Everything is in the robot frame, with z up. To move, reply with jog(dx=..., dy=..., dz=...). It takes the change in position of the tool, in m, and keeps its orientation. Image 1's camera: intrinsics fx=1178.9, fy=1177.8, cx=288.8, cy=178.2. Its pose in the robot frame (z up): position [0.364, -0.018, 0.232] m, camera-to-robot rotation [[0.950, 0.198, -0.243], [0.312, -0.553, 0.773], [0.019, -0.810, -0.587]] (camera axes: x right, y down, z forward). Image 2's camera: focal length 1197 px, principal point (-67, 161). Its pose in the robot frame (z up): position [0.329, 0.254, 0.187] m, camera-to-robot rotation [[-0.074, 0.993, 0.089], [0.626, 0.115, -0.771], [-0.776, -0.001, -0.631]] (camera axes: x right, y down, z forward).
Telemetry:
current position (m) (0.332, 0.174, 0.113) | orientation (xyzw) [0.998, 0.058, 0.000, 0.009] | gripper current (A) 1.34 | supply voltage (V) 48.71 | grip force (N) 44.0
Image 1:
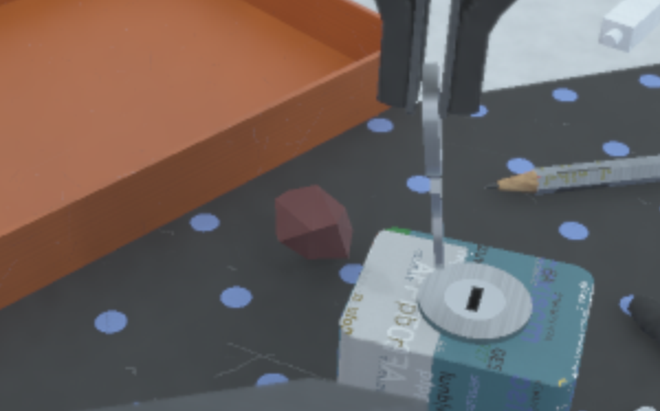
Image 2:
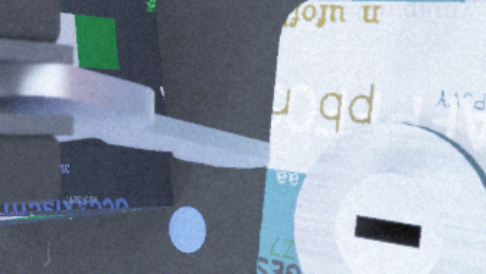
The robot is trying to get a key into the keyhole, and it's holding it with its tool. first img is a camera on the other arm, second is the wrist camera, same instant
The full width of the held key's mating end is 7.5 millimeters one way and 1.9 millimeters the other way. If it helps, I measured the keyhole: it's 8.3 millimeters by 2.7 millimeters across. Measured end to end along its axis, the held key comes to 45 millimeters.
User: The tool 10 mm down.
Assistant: jog(dx=0.000, dy=0.000, dz=-0.010)
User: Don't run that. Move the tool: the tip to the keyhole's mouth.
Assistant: jog(dx=0.007, dy=0.009, dz=-0.014)
